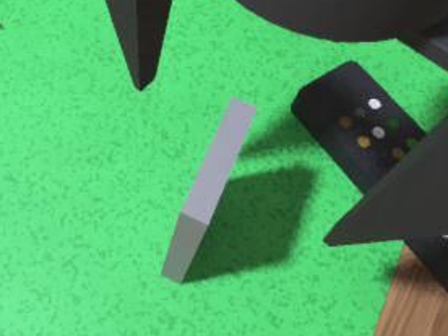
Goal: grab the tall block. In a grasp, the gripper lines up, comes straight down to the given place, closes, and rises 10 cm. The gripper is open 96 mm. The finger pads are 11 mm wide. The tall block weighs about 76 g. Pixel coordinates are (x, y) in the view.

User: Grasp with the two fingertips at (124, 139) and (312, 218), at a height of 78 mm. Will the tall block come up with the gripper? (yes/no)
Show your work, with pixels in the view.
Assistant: Way in: clear.
The fingers overlap it by 34 mm from their tips.
Width at the pads: 12 mm
Once gripped, the pads press on it head-on.
Weight: about 76 g
Center of mass: (203, 201), 5 mm horizontally from the middle of where it's gripped
The pads can hold that.
Answer: yes
